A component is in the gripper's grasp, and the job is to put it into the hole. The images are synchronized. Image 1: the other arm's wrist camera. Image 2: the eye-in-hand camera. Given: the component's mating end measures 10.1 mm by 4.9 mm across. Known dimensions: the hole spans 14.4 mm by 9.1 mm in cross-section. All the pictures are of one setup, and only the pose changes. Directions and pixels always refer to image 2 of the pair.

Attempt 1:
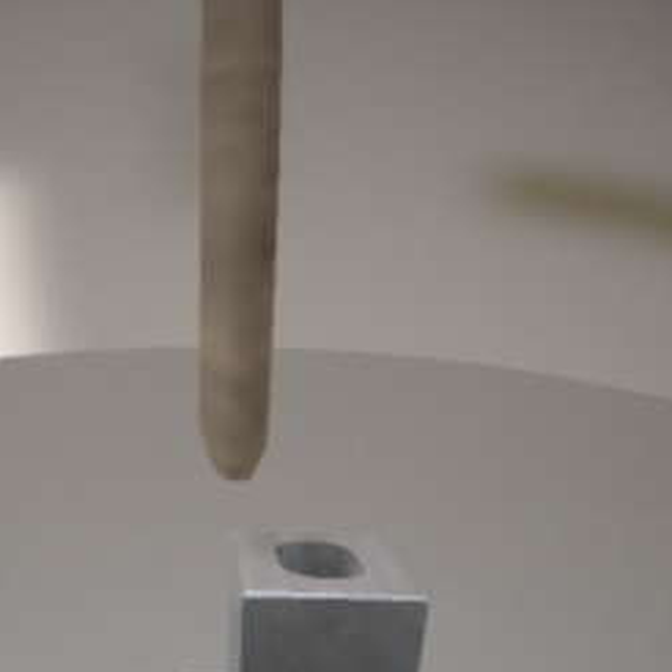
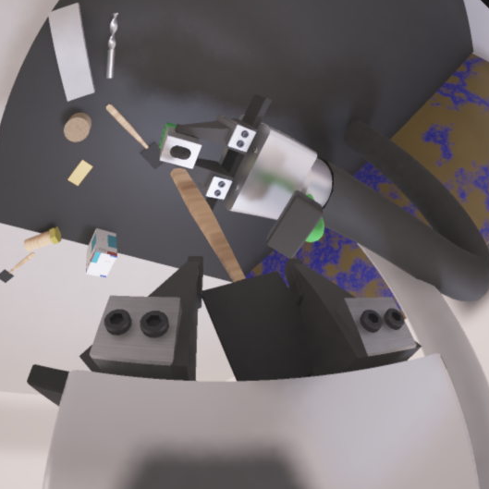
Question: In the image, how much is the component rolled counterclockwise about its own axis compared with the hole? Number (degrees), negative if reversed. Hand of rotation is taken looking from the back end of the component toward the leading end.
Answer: 21

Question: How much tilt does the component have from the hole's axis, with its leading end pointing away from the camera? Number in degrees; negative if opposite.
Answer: -5

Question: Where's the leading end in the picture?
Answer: [177, 170]

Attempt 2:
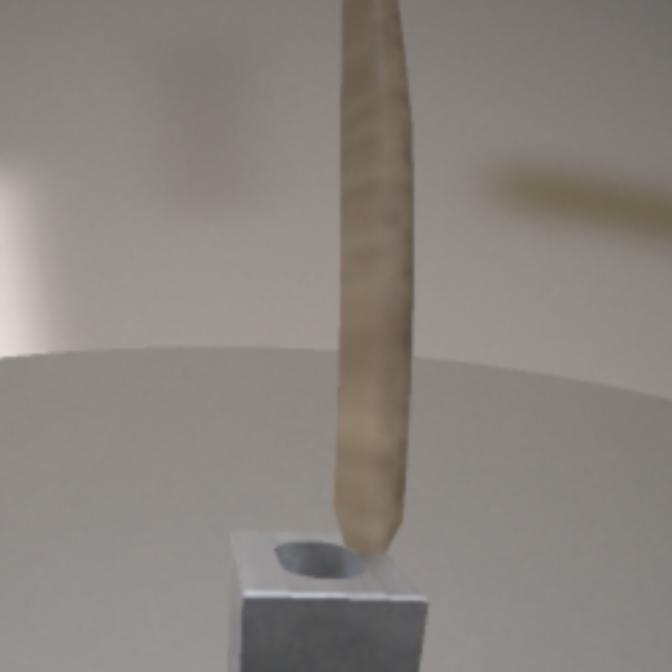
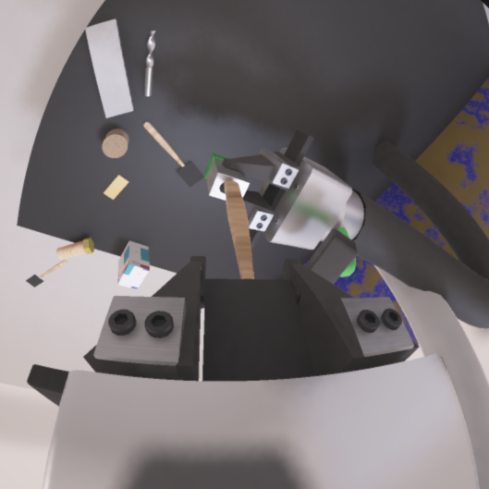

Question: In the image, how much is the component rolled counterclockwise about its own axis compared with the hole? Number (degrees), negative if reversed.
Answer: 19

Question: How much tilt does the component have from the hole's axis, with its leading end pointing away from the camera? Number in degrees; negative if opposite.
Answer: 3

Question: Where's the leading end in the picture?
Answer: [231, 182]

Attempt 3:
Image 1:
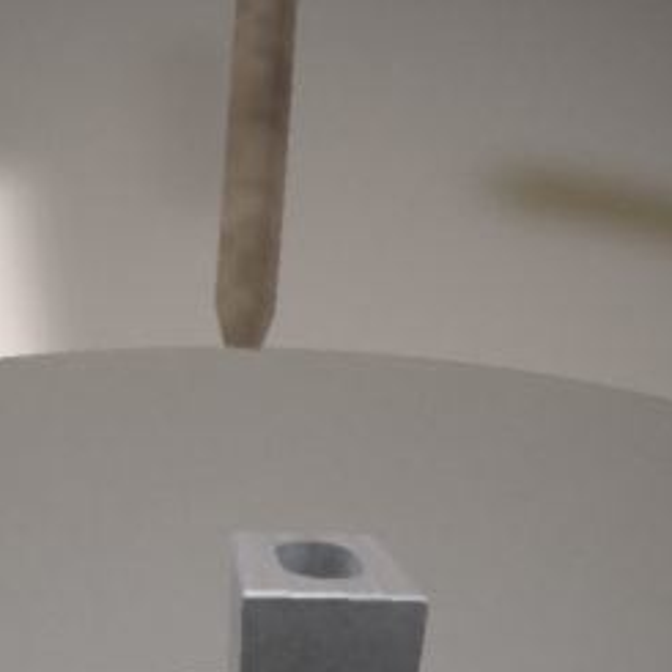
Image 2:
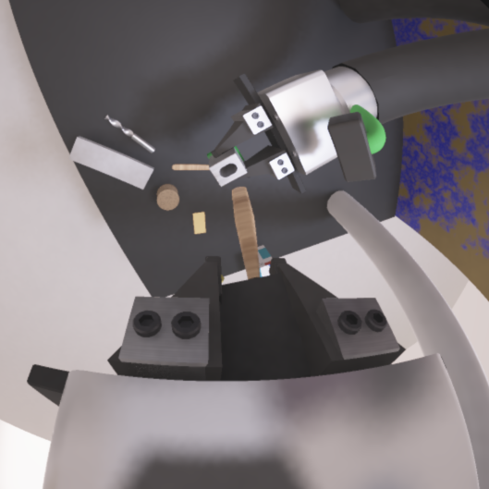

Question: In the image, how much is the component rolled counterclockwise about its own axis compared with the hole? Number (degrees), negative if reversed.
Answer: -15

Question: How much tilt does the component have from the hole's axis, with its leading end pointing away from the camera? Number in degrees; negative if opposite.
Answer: 3

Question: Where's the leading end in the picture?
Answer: [238, 189]

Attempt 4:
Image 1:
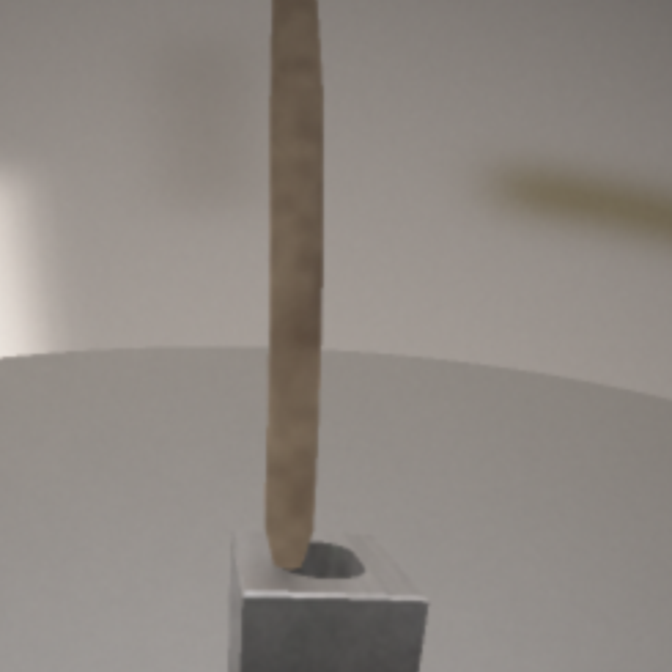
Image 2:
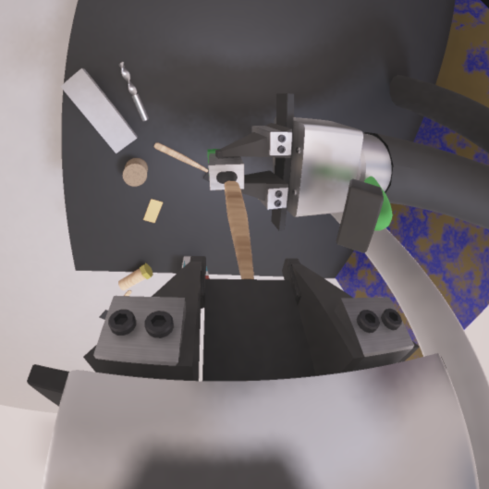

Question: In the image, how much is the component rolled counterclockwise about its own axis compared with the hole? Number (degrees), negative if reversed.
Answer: -5

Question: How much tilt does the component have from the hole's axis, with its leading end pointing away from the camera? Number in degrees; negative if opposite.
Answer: 0

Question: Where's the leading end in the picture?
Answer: [231, 182]

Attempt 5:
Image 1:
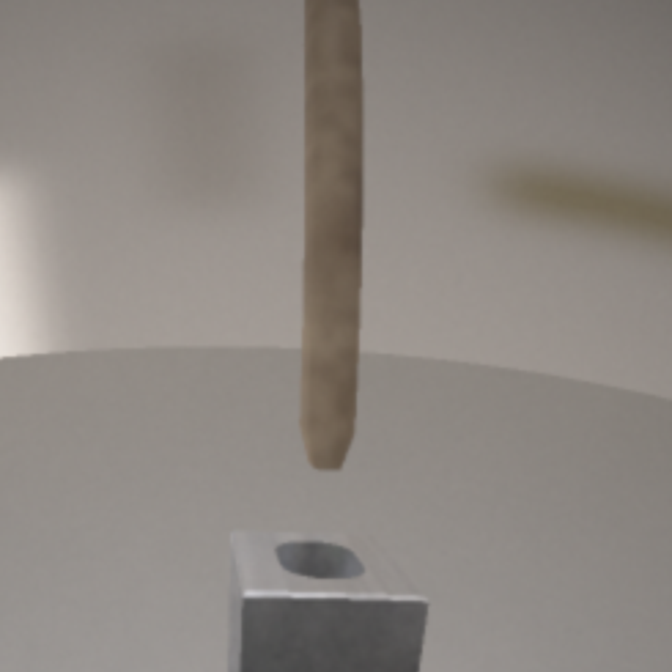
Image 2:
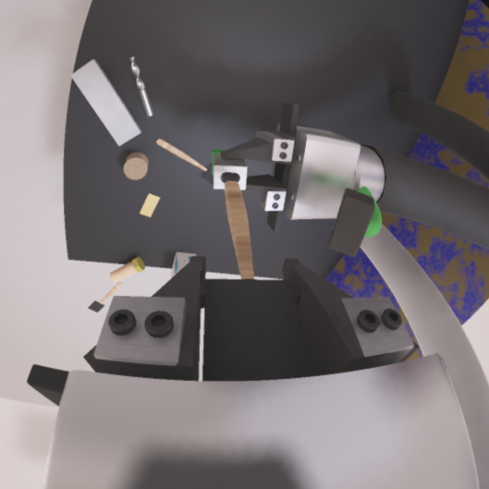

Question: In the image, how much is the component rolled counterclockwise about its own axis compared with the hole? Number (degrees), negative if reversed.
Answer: 0

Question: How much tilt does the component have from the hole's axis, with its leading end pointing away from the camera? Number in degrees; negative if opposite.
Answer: 0

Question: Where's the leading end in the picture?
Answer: [231, 182]

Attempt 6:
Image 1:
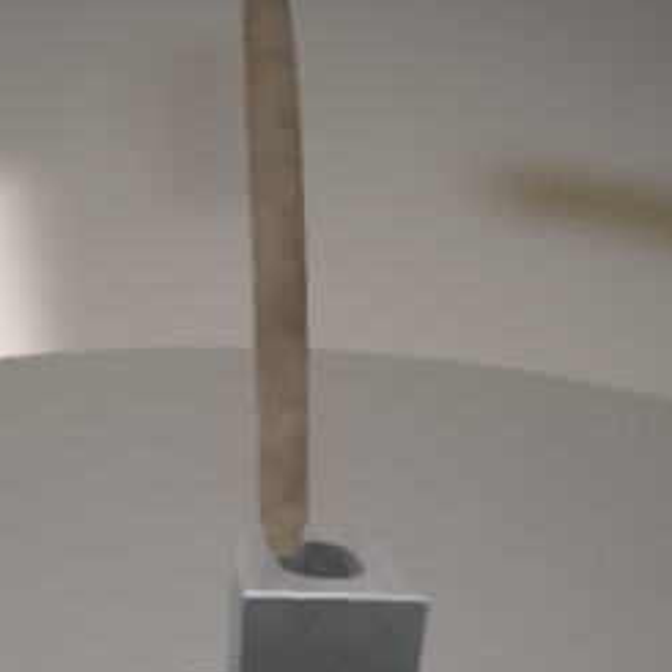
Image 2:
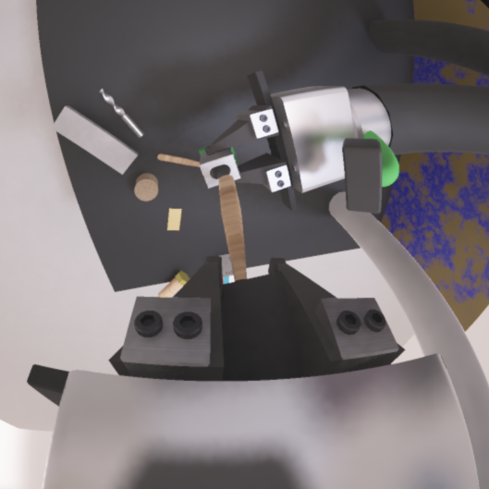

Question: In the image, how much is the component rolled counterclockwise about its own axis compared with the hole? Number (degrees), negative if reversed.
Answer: -2

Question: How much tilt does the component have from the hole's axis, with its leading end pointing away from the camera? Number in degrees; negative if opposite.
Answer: -2

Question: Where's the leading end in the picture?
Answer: [225, 177]
